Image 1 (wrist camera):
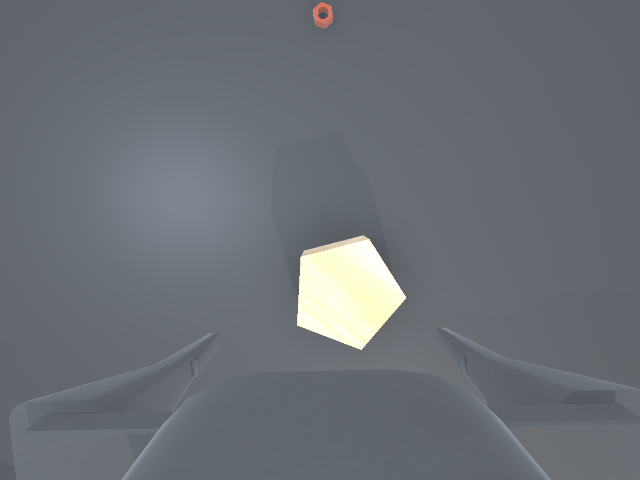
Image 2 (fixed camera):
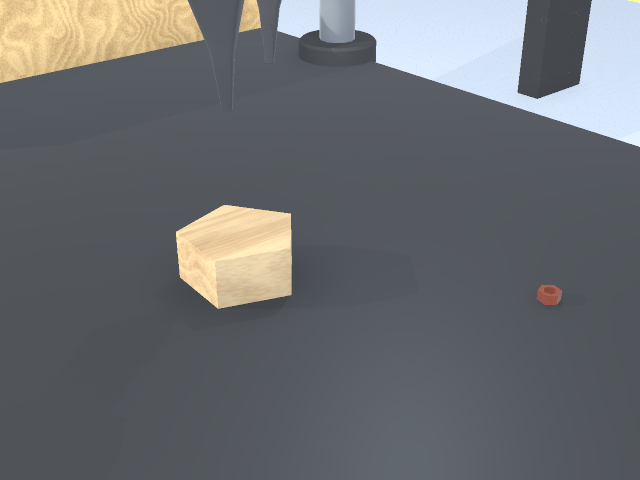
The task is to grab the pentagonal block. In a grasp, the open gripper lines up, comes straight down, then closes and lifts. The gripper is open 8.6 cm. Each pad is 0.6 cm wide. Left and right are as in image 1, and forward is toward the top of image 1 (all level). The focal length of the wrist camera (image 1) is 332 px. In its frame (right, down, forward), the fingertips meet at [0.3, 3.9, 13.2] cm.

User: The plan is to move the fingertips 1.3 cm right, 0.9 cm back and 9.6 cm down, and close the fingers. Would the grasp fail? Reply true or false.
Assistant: false

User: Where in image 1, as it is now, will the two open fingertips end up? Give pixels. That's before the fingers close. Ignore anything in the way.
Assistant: [282, 298] and [407, 295]
